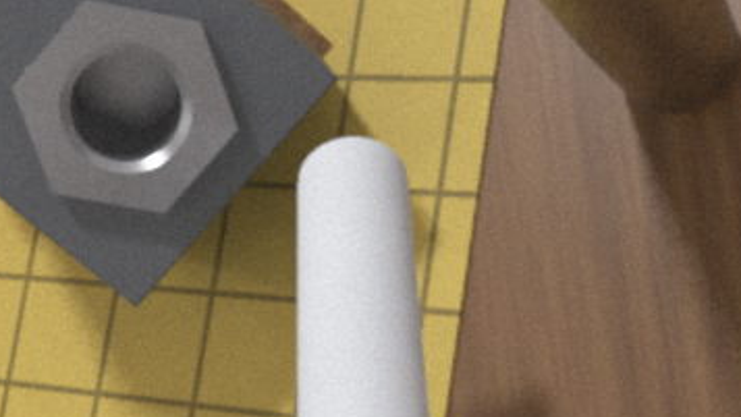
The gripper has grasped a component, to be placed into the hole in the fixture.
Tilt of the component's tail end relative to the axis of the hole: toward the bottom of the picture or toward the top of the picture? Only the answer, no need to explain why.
Down
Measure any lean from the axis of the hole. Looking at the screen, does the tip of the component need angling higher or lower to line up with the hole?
Lower
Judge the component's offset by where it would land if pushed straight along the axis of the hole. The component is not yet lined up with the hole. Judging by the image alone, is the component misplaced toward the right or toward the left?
Toward the right
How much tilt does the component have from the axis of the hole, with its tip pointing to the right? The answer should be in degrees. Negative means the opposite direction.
5
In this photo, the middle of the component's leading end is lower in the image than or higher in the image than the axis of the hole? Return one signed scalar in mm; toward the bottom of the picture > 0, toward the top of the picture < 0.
7.4
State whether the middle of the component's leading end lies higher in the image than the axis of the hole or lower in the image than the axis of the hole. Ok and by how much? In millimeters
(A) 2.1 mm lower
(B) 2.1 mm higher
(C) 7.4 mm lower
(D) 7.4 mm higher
C
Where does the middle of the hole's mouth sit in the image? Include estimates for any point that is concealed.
(126, 108)
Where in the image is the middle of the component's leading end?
(353, 182)
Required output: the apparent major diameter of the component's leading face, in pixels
109 px
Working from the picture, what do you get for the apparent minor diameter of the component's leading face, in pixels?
88 px
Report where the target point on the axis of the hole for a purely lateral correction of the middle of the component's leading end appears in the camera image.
(124, 129)
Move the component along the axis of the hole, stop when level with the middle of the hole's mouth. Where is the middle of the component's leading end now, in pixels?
(339, 158)
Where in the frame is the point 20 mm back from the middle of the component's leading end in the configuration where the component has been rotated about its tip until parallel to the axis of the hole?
(373, 218)
